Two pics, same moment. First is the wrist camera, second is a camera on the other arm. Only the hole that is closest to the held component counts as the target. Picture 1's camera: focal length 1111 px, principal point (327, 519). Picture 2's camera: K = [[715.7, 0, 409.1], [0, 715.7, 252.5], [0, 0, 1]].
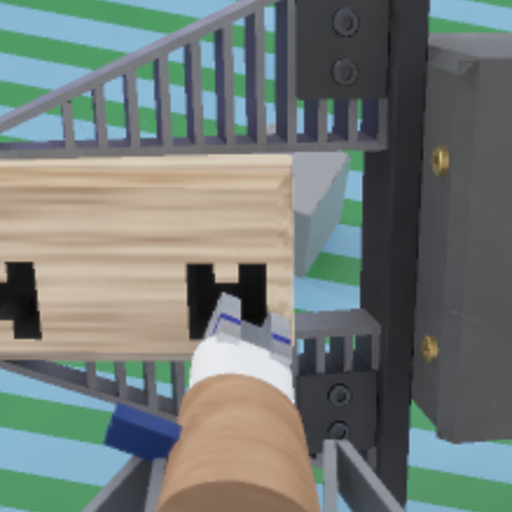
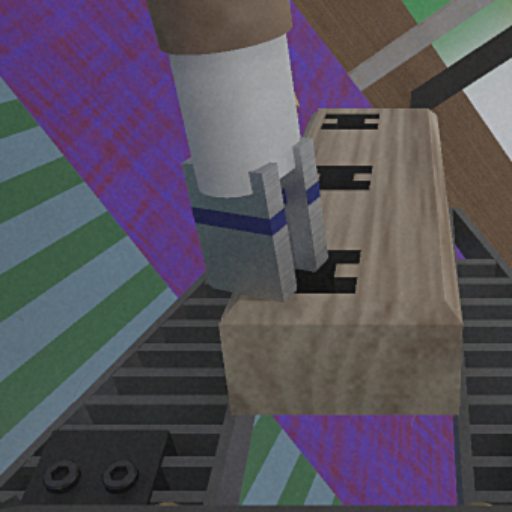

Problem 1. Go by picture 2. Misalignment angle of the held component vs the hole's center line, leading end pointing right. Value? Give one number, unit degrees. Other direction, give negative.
3.9

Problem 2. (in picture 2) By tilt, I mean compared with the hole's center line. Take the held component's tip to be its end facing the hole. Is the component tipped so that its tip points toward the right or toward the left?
Its tip points toward the right.
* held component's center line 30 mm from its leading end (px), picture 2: (234, 69)
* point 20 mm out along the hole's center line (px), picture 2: (303, 141)

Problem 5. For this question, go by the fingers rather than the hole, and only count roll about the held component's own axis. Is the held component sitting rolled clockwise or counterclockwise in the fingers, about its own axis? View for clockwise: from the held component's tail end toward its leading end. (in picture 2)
clockwise
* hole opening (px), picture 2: (312, 270)
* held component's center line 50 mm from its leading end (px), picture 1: (241, 470)
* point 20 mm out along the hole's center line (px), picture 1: (218, 339)

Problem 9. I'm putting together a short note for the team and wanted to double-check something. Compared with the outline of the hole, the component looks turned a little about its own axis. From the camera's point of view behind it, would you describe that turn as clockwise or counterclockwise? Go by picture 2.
Clockwise

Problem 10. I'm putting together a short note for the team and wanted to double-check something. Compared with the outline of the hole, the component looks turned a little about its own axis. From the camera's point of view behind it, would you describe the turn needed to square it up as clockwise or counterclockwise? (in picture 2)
Counterclockwise

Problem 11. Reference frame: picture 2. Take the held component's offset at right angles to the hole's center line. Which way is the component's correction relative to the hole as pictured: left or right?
Right
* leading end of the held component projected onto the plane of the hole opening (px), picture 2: (271, 278)
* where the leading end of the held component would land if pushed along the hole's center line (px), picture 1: (242, 334)
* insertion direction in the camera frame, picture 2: [0.00, 0.89, 0.45]
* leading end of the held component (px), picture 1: (242, 335)
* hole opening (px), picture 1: (227, 302)
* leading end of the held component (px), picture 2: (271, 274)

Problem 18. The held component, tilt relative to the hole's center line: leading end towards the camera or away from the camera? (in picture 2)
away

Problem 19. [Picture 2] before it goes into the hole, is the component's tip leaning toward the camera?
no

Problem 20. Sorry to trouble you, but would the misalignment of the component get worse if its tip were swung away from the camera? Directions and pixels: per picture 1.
No
